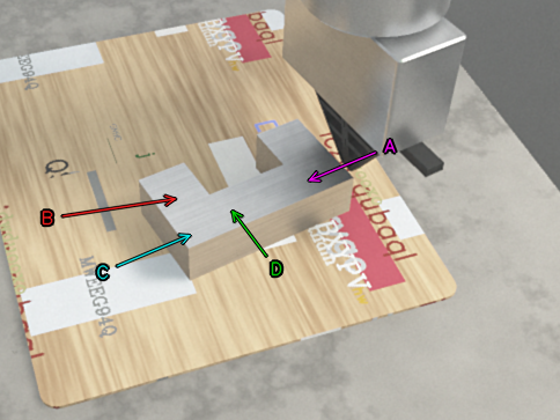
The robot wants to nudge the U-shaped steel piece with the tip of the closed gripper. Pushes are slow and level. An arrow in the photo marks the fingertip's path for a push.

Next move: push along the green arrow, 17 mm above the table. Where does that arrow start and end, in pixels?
From [266, 255] to [232, 211]

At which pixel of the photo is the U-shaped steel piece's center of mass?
[250, 200]

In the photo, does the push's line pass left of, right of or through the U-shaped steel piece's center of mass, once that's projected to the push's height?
Left of it

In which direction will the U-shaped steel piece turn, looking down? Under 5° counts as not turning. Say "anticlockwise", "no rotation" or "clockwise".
clockwise
